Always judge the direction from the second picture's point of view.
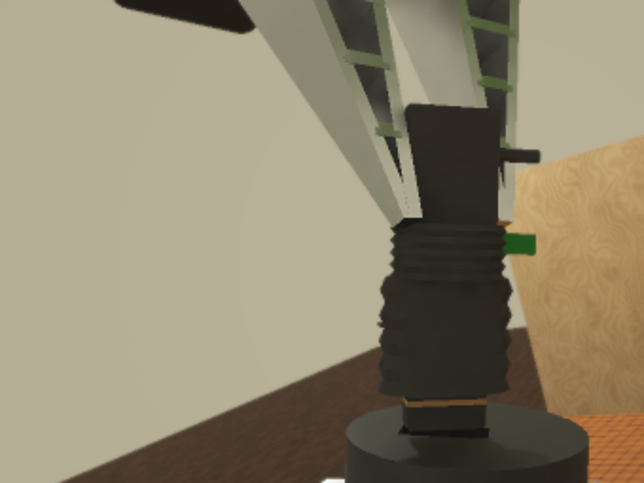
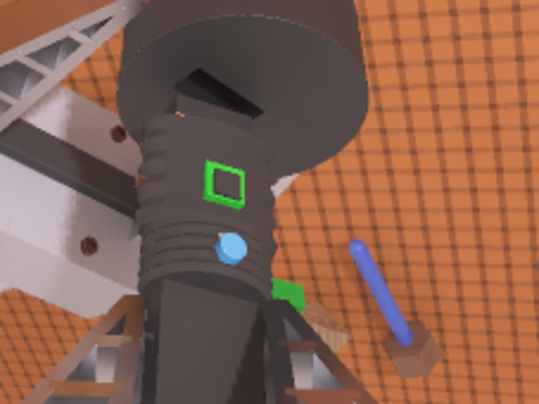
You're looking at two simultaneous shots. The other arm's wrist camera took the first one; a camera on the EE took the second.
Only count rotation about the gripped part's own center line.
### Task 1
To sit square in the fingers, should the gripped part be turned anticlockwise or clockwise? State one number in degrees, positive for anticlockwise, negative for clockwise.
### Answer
23.9
